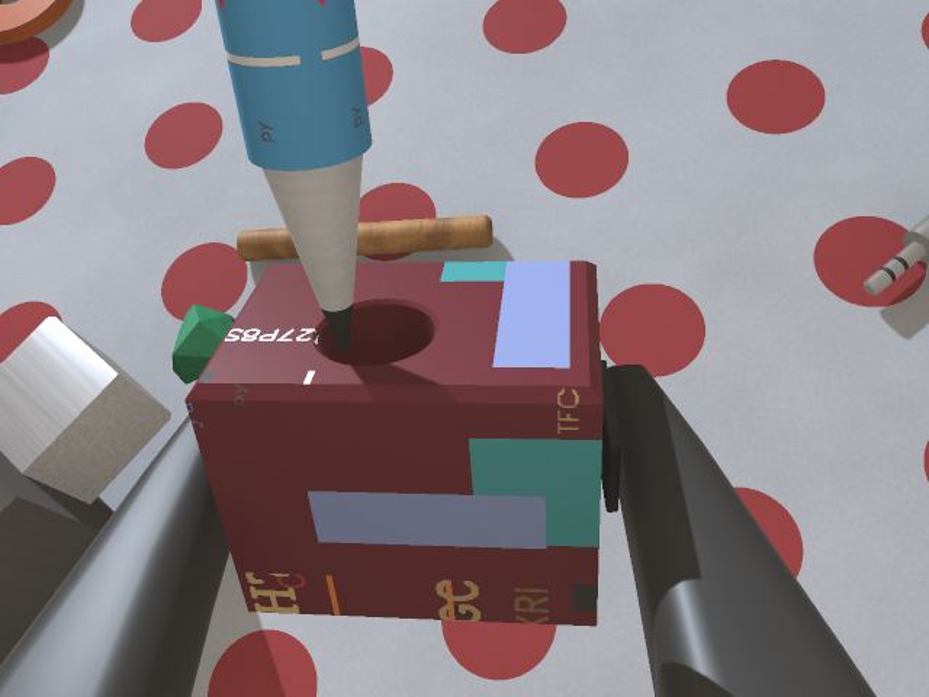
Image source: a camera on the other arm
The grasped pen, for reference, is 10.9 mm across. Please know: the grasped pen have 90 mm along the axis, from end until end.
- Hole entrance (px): (376, 330)
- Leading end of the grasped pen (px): (344, 347)
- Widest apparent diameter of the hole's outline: 119 px
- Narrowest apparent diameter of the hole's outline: 61 px
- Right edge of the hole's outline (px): (434, 321)
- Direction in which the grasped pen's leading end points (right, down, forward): [0.06, 0.84, 0.54]

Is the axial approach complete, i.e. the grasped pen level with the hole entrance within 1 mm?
Yes
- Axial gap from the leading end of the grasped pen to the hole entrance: 0.1 mm
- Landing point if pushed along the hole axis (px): (344, 349)
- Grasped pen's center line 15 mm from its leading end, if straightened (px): (321, 210)

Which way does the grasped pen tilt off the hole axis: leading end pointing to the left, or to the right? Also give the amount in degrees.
0°

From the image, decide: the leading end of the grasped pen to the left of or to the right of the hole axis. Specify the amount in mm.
3.5 mm left

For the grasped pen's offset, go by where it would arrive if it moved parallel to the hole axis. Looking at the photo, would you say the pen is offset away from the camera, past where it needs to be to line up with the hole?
No

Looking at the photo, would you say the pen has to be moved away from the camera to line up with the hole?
Yes
